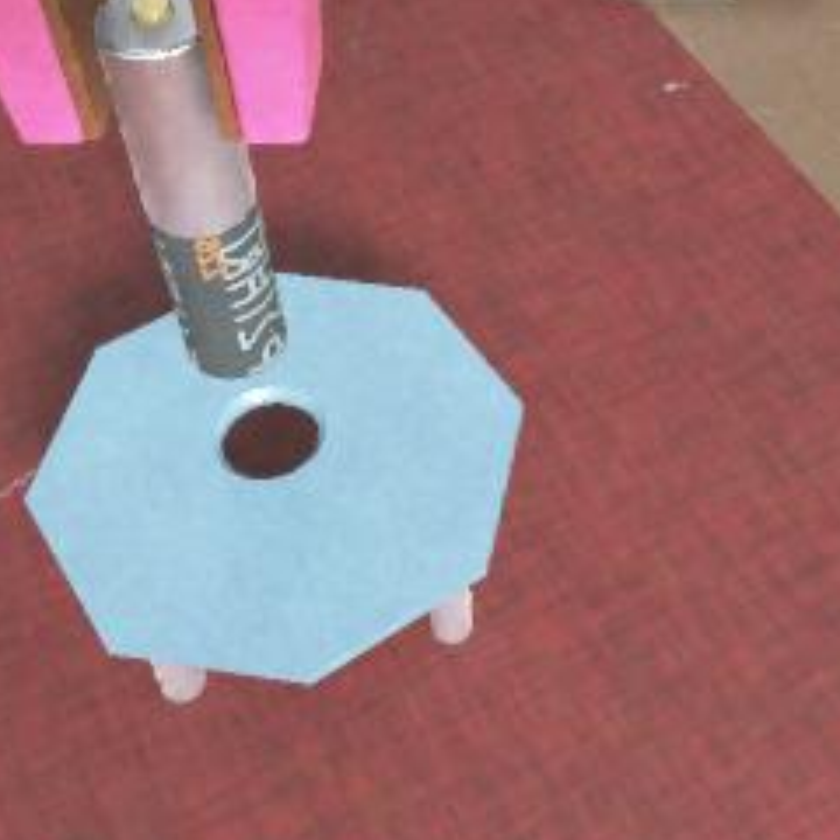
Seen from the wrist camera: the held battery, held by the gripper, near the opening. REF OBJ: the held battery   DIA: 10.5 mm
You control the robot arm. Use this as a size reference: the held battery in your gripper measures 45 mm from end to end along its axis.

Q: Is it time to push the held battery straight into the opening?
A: Not yet. Shift the held battery 1 mm right and 2 mm towards the camera. Then slide it straight in.
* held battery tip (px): [237, 342]
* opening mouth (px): [268, 432]
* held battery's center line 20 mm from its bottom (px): [204, 211]
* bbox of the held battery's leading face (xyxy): [189, 306, 285, 379]
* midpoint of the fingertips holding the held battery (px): [175, 96]
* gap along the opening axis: 14 mm
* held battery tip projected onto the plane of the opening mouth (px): [258, 421]
